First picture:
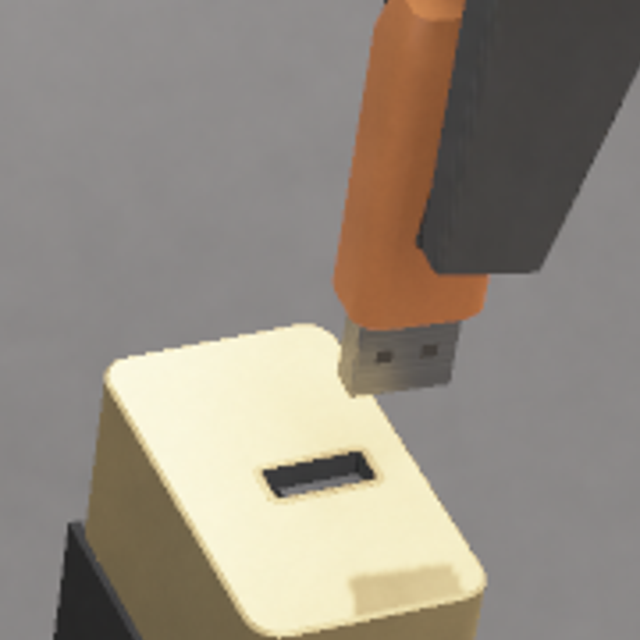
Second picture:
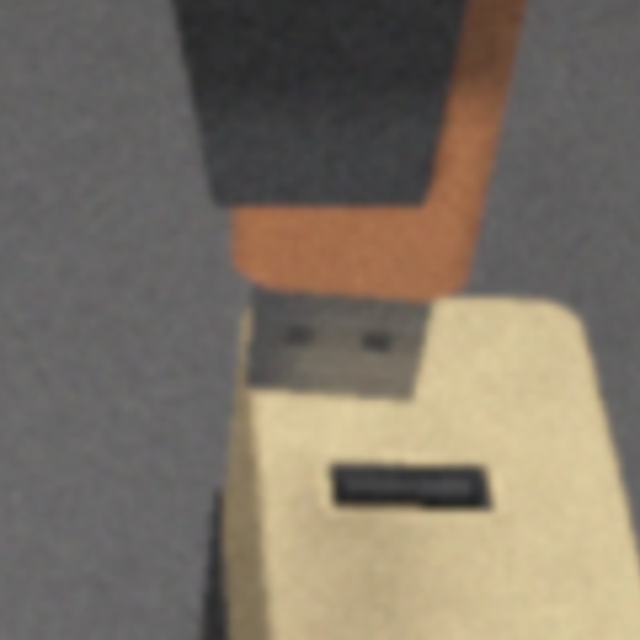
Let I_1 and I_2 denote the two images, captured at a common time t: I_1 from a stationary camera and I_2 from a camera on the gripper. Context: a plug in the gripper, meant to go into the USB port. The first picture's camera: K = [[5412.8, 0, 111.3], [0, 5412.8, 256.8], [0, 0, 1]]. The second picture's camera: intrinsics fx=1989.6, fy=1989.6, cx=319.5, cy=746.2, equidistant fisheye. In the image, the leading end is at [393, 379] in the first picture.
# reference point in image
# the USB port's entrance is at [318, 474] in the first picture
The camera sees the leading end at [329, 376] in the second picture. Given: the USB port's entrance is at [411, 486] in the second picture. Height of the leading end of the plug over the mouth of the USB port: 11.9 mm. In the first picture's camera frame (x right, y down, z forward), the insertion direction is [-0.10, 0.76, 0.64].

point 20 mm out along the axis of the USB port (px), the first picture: [341, 339]
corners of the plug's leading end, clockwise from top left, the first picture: [335, 373], [436, 359], [450, 386], [348, 399]
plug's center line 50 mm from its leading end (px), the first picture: [455, 20]
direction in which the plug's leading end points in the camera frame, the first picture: [-0.10, 0.76, 0.64]
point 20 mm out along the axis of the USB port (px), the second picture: [452, 289]
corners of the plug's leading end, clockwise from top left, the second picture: [245, 348], [412, 362], [414, 405], [243, 392]
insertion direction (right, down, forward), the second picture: [-0.11, 0.58, 0.81]
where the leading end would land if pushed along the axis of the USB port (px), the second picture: [311, 490]
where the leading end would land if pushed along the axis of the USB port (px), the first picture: [379, 459]
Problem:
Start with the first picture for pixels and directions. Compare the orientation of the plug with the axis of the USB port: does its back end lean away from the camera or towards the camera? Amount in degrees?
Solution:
0.0°
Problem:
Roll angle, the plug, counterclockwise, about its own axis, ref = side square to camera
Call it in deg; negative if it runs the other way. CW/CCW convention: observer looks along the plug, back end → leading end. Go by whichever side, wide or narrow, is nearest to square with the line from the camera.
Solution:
26.2
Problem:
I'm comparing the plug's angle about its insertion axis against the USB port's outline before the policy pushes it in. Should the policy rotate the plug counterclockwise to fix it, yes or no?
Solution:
Yes.
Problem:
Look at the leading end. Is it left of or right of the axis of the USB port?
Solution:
right
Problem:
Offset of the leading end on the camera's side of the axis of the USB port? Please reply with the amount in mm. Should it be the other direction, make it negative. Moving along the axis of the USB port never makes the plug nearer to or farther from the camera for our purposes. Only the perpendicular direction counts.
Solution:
-4.4
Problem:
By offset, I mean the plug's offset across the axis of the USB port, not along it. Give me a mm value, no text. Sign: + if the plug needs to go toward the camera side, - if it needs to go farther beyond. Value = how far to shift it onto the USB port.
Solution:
4.4
